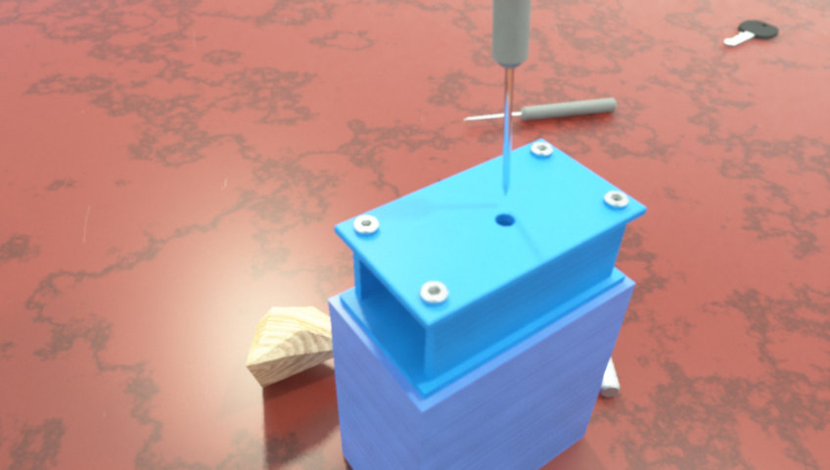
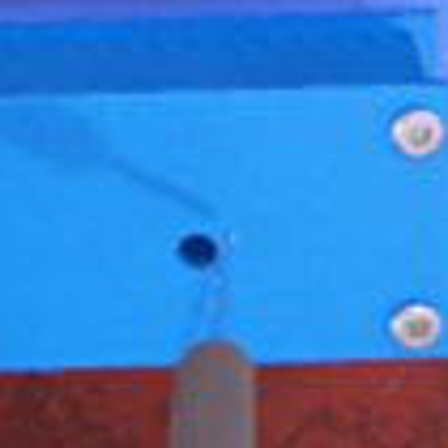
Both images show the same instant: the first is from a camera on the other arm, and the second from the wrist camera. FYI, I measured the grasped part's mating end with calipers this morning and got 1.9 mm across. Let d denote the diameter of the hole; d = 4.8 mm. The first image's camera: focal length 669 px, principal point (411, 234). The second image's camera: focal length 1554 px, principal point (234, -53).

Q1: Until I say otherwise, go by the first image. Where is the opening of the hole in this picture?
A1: (504, 219)
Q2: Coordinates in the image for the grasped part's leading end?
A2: (505, 196)
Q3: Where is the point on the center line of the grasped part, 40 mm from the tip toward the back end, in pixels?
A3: (510, 36)
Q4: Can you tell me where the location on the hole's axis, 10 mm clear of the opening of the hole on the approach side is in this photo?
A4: (509, 186)
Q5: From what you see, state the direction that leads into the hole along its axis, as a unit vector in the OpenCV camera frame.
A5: [-0.02, 0.75, 0.66]
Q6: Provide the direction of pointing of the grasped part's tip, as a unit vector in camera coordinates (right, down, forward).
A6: [0.06, 0.79, 0.61]
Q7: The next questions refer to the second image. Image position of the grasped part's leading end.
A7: (226, 229)
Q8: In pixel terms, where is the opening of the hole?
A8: (197, 252)
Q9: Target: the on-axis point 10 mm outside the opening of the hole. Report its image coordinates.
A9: (195, 295)
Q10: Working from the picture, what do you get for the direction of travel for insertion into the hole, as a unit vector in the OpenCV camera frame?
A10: [-0.01, -0.31, 0.95]
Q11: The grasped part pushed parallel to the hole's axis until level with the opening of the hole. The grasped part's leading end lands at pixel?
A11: (226, 219)
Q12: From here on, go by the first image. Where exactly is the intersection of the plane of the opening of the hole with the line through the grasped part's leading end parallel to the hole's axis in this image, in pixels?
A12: (504, 204)
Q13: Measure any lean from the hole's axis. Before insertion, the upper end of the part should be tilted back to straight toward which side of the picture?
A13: Right
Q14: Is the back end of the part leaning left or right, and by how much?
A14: Left, 4.9°
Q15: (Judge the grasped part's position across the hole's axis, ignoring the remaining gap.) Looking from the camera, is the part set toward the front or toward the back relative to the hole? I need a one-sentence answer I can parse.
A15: It is set toward the back.
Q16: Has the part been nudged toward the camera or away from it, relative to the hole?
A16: Away from it
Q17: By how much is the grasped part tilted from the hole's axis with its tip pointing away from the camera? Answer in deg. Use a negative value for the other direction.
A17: -2.5
